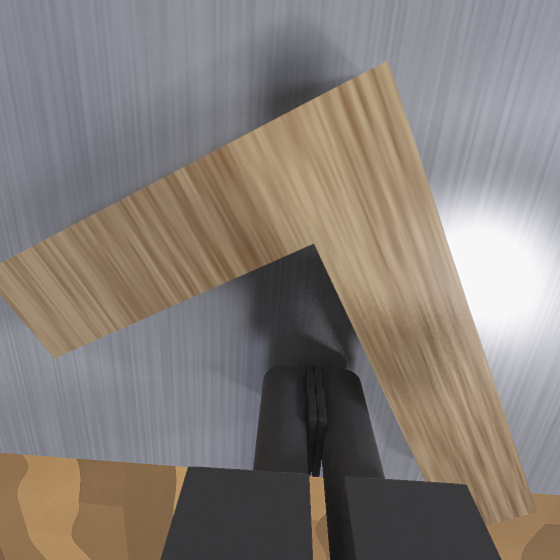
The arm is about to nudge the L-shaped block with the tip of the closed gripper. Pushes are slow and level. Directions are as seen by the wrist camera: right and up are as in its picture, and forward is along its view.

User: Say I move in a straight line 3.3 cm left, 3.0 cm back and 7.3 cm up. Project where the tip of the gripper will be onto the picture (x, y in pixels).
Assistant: [164, 85]

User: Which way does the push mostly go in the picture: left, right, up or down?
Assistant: up

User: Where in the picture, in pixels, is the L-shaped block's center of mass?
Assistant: [327, 301]

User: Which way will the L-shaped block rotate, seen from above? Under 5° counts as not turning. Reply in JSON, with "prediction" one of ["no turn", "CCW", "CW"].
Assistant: {"prediction": "CW"}

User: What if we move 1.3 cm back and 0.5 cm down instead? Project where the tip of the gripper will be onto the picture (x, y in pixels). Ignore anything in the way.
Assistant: [314, 426]
